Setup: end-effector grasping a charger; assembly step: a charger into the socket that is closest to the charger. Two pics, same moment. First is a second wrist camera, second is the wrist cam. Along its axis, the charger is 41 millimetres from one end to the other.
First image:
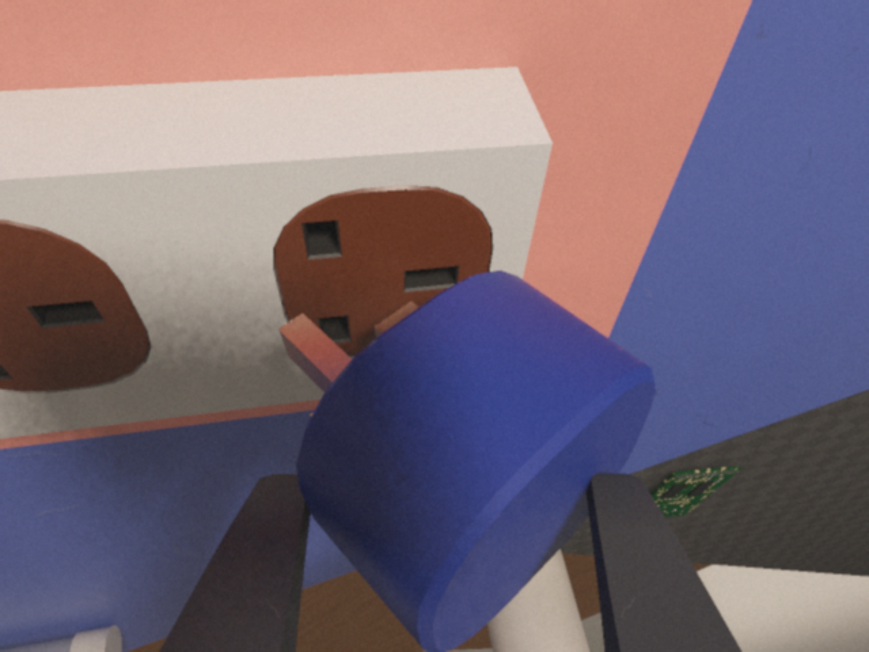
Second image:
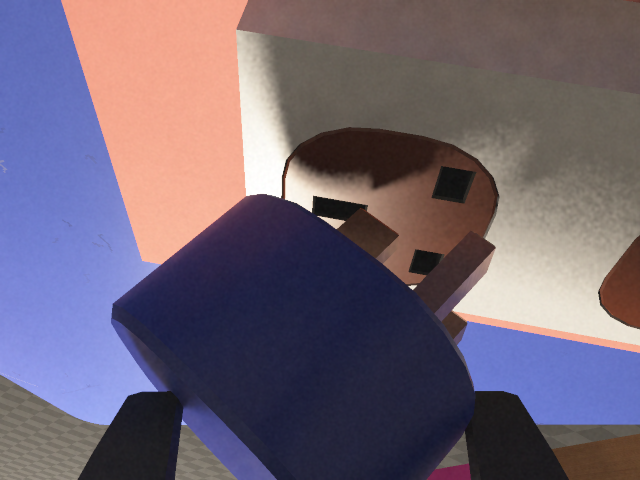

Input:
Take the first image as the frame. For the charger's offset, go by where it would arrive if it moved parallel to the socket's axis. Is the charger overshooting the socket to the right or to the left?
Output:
left
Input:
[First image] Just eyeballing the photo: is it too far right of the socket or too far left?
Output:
It's too far left.
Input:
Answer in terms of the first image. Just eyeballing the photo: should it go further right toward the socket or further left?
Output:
It should go further right.
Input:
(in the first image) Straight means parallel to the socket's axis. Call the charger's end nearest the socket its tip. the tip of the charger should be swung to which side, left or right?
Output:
right
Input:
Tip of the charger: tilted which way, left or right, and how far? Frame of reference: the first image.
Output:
33° to the left
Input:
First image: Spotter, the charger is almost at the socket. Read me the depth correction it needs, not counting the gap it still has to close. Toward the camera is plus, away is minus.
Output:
+4 mm
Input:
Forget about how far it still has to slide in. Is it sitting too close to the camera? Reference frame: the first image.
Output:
No
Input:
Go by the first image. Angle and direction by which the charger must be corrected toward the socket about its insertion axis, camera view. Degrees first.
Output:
4° clockwise
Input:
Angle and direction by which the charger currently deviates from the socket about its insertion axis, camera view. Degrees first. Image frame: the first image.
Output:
4° counterclockwise
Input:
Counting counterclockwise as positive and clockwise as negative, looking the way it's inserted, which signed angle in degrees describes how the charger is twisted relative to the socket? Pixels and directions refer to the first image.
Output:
4°
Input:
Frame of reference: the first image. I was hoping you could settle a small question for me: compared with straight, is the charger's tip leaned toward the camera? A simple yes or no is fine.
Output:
No
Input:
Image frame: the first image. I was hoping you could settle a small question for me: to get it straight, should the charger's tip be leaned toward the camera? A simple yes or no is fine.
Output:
Yes
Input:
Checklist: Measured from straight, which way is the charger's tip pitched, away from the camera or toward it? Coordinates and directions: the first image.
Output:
The tip is pitched 3° away from the camera.
